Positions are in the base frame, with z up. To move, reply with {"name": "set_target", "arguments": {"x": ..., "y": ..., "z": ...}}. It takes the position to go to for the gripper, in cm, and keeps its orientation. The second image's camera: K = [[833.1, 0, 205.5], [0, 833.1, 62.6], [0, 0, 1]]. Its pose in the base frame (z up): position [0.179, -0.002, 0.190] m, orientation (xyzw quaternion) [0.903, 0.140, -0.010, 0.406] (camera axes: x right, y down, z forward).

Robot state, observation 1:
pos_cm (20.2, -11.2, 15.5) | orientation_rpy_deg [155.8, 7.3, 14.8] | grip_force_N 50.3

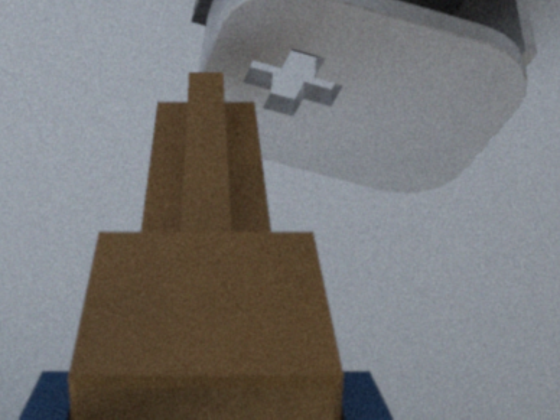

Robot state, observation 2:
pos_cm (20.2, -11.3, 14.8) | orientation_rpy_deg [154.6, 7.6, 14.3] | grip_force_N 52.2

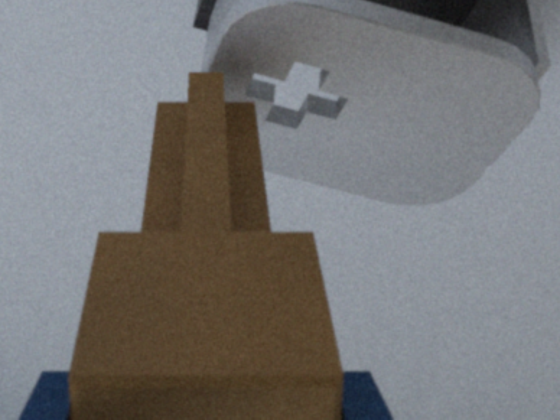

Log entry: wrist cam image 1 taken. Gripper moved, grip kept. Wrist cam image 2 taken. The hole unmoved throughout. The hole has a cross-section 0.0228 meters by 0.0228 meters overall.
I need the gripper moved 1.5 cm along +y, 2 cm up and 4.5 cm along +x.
{"name": "set_target", "arguments": {"x": 24.7, "y": -9.8, "z": 16.8}}
